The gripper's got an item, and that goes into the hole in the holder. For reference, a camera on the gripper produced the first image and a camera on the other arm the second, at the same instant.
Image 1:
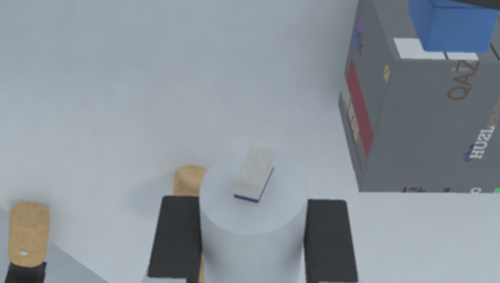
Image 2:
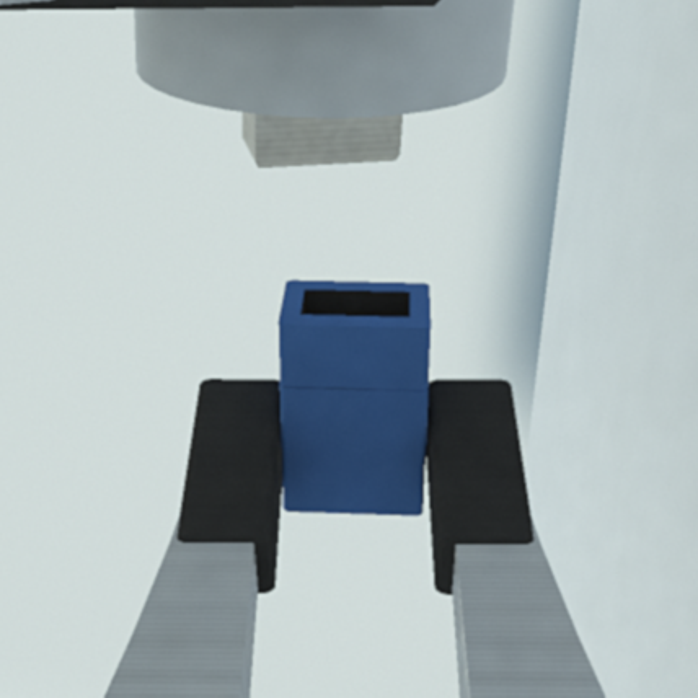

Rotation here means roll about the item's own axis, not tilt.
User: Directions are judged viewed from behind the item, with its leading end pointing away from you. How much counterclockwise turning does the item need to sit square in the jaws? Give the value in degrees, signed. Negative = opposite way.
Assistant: -17

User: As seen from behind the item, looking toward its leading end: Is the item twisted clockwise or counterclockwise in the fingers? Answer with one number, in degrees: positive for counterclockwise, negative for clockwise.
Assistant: 17

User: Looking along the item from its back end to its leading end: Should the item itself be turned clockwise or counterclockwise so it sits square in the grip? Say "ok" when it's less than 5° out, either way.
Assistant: Clockwise
